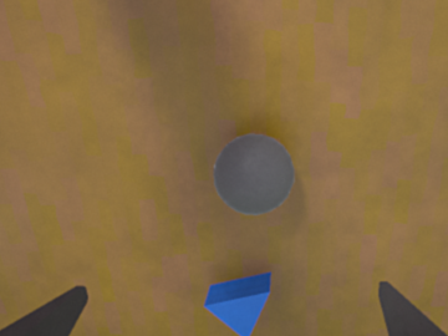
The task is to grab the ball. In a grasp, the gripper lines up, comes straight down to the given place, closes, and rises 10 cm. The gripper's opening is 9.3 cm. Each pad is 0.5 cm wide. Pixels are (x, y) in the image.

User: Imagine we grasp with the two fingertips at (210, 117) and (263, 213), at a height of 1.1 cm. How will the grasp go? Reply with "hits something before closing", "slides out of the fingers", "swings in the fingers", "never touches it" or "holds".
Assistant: holds
